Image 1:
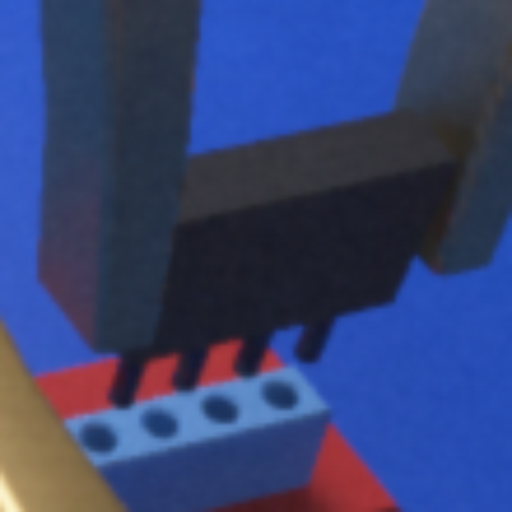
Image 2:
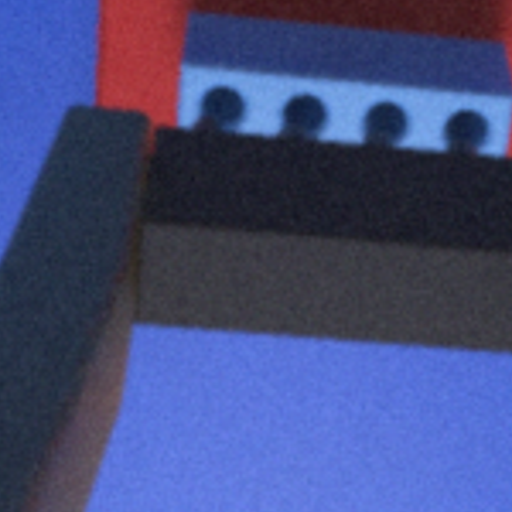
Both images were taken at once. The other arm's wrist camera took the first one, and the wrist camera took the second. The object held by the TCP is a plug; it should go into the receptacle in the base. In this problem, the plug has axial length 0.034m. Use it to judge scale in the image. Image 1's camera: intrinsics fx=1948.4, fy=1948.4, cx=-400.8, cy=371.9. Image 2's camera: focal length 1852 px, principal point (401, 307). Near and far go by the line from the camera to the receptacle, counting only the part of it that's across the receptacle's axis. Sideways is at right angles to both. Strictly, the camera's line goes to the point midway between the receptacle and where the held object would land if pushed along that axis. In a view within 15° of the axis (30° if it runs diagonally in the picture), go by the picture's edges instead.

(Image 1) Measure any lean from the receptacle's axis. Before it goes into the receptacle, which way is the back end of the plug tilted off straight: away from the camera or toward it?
The back end is tilted 5° toward the camera.

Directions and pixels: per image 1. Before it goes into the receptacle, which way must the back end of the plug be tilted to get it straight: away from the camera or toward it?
The back end must be tilted 5° away from the camera.

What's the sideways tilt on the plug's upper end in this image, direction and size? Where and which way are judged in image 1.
Right, 4°

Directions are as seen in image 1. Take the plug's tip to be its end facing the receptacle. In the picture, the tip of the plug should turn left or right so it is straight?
right

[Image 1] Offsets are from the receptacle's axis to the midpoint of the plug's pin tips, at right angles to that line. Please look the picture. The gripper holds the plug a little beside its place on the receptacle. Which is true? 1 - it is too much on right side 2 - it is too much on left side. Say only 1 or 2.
1

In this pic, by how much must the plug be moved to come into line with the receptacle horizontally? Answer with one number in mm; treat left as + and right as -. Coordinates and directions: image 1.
+1.3 mm

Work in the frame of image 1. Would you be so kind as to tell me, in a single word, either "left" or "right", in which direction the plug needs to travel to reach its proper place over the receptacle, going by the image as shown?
left
